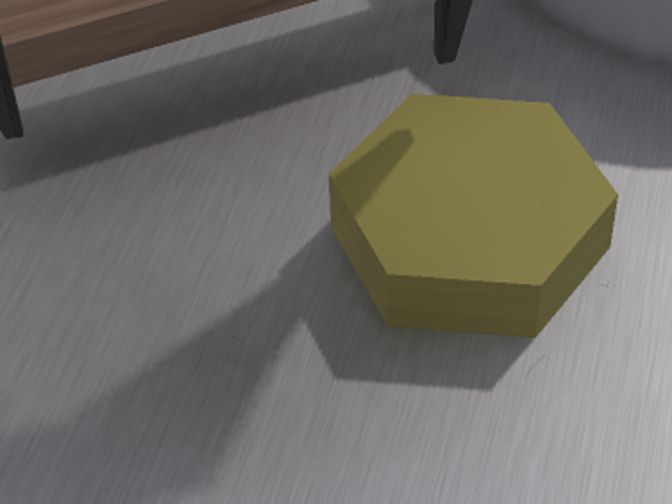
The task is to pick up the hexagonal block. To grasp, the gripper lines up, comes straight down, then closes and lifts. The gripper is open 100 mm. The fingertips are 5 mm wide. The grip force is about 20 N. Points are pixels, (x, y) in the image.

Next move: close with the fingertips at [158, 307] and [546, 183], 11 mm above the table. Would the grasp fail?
Yes
